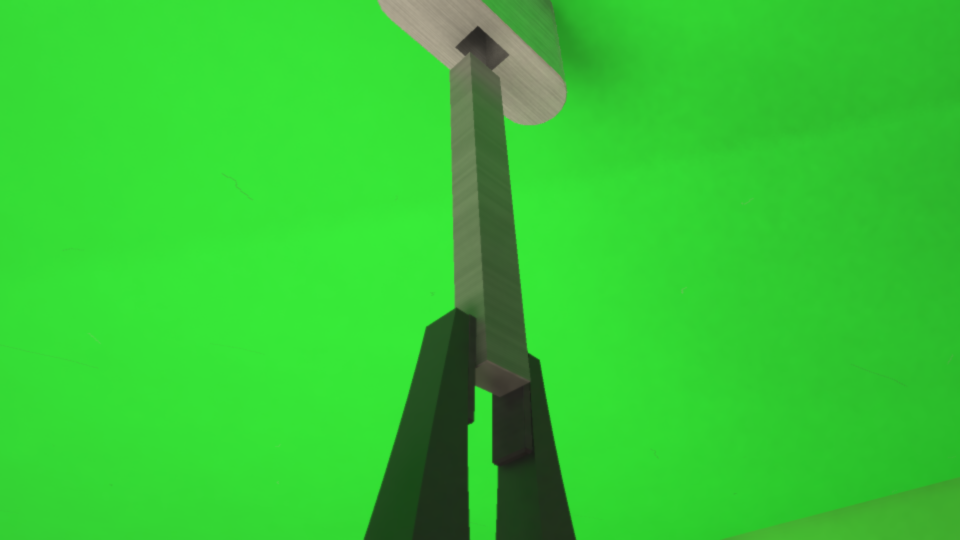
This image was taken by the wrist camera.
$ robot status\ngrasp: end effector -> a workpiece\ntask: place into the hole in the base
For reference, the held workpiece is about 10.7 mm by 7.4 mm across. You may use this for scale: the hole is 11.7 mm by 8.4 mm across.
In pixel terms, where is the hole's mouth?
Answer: [482, 51]

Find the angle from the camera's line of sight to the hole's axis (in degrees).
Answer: 31 degrees

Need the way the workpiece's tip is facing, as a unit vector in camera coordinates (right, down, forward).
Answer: [-0.04, -0.78, 0.63]

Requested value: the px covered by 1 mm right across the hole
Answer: 3.9

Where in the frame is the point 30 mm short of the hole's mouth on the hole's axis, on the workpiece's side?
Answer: [484, 121]

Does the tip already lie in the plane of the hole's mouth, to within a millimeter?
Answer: No

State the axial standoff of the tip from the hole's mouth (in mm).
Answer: 7.1 mm

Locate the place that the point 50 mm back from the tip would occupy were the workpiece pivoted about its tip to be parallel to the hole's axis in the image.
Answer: [476, 210]

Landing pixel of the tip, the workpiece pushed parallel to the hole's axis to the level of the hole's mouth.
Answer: [474, 58]

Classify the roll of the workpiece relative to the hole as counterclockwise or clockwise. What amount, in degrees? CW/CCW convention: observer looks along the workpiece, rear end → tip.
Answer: 0 degrees

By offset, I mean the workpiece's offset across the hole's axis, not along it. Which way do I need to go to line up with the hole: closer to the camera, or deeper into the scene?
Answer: Closer to the camera.

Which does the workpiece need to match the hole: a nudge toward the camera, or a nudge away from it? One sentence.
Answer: It needs a nudge toward the camera.

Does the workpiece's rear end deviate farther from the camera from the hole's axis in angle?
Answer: Yes

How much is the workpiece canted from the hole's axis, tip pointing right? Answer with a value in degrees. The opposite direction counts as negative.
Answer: -2

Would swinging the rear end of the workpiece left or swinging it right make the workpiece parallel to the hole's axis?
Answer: Left
